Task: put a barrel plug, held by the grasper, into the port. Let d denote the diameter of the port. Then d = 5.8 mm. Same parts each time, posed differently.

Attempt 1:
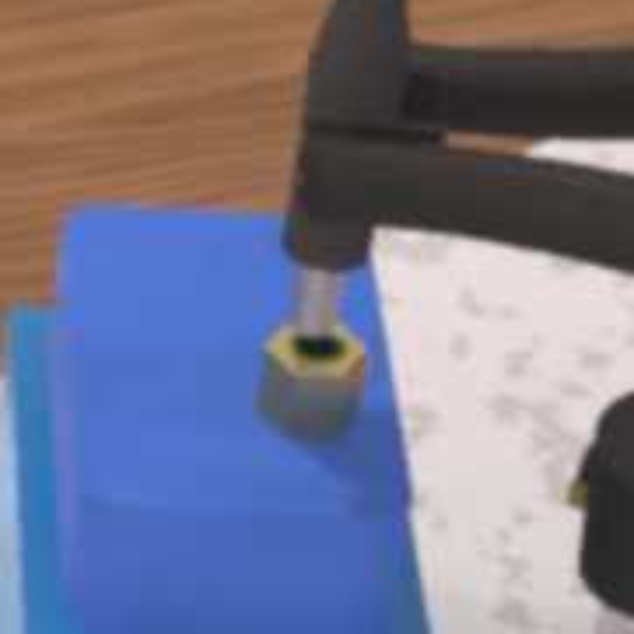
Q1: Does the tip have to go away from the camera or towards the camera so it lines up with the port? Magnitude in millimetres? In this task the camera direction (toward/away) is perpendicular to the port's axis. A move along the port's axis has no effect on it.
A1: away, 1.1 mm
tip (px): (310, 329)
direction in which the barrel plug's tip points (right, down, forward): [-0.10, 0.76, 0.64]

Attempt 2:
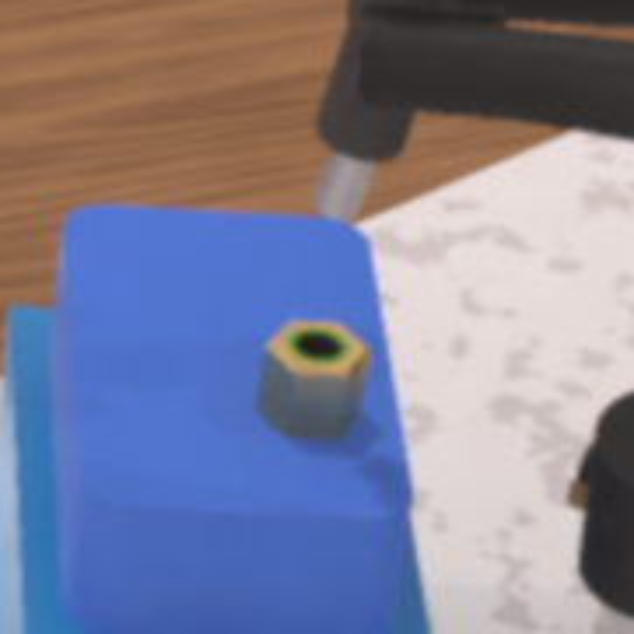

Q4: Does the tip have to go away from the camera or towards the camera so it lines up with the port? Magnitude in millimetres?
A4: away, 0.9 mm
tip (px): (332, 210)
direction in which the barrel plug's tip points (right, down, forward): [-0.20, 0.67, 0.71]

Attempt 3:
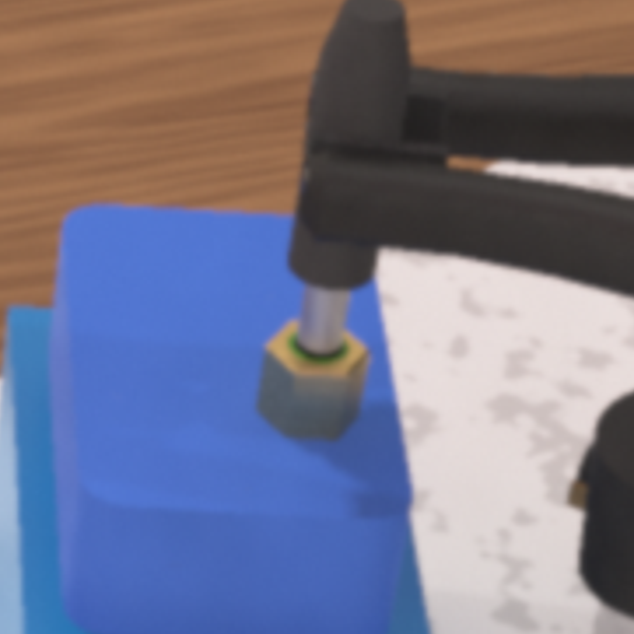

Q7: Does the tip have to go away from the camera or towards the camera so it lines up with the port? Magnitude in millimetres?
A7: 0.0 mm
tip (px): (318, 344)
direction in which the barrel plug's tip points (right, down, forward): [-0.07, 0.75, 0.66]

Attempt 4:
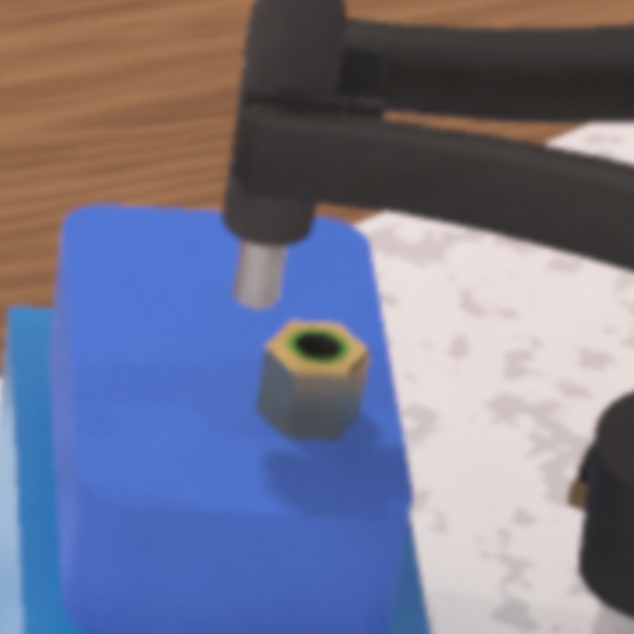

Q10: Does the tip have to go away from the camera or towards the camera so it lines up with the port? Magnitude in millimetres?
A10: away, 5.8 mm
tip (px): (254, 300)
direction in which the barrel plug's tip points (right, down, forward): [-0.07, 0.72, 0.69]
